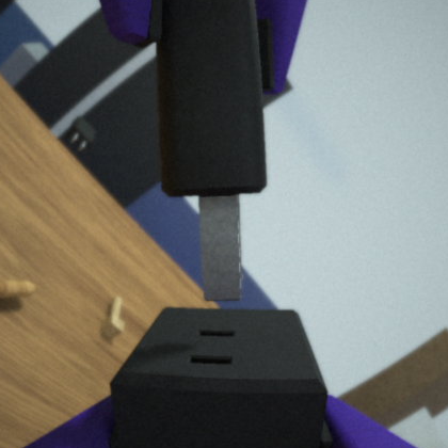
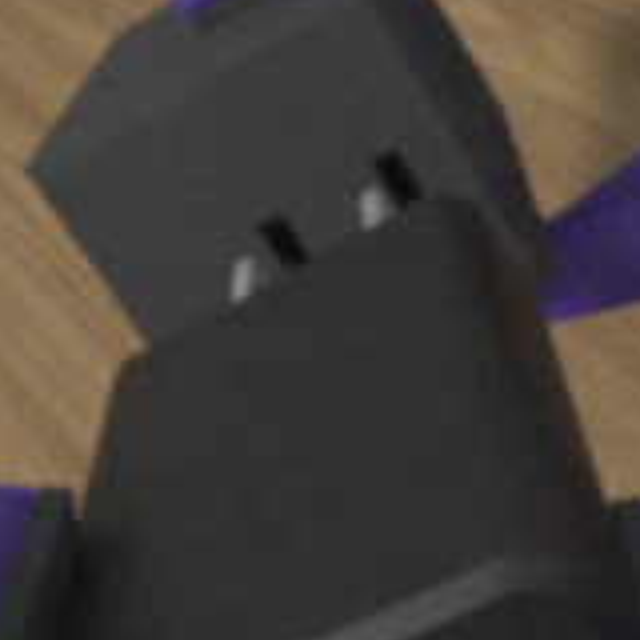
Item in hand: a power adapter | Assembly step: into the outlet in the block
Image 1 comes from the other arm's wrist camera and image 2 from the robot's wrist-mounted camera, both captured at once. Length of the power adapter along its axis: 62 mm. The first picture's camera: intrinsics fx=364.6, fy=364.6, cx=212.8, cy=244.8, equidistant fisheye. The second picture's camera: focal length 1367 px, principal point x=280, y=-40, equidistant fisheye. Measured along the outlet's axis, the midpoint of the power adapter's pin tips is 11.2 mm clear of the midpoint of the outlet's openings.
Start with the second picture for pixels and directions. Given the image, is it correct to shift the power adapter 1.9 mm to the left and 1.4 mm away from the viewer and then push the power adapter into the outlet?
No. That move goes the wrong way. Shift the power adapter 1.9 mm to the right and 1.4 mm away from the viewer. Then guide it straight in.

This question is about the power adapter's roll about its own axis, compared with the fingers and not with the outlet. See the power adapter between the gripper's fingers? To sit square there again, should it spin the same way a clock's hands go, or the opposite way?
It should spin the same way as a clock's hands, by 32°.

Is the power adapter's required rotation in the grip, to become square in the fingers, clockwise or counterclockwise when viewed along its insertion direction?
Clockwise
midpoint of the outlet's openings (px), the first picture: x=213, y=345
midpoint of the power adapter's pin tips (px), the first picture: x=225, y=289
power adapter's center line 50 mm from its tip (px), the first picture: x=212, y=29
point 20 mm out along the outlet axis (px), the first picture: x=212, y=244
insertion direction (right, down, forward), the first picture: [0.00, 0.99, 0.15]
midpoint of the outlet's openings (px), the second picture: x=346, y=220
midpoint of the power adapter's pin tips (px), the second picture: x=324, y=253
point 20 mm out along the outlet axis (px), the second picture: x=344, y=311
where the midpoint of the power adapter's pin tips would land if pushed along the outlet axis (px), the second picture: x=327, y=206
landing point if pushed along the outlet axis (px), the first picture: x=224, y=344

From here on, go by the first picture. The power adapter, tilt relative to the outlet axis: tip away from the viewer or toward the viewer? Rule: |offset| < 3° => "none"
none
